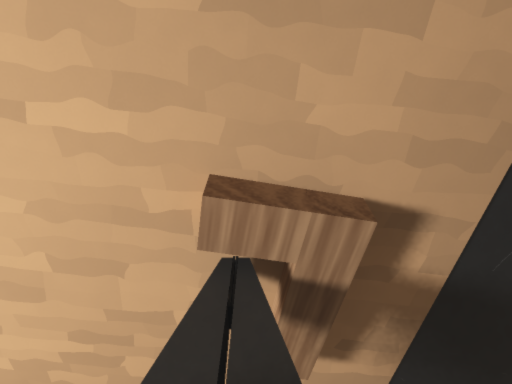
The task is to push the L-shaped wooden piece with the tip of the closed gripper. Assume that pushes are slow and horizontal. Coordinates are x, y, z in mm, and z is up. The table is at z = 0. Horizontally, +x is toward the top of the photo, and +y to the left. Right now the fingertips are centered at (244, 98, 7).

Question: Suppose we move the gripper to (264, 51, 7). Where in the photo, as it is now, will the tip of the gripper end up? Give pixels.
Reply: (351, 229)

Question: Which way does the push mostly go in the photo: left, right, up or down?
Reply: right

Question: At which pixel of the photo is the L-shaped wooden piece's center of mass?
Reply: (293, 276)

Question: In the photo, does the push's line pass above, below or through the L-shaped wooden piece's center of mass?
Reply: Above it

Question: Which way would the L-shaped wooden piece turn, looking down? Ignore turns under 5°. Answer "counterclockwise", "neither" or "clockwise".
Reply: clockwise
